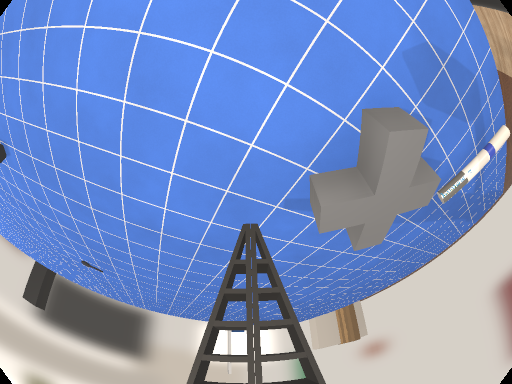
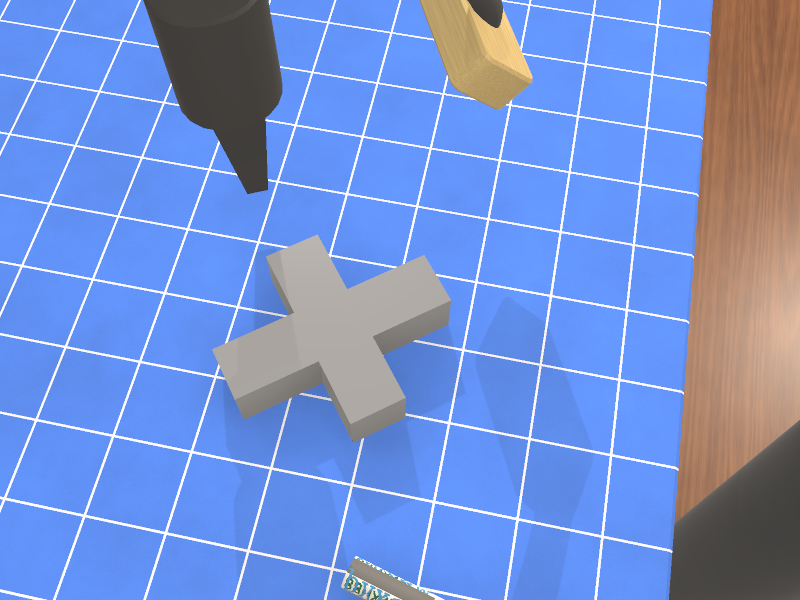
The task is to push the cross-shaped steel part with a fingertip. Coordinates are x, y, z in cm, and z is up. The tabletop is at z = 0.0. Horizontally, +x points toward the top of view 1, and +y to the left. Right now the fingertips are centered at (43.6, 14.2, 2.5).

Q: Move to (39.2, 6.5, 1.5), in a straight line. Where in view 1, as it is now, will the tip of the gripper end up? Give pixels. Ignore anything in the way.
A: (332, 242)

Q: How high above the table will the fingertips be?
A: 1.5 cm

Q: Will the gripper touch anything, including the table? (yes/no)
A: no

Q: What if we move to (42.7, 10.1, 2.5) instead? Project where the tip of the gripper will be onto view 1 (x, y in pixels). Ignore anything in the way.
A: (306, 233)
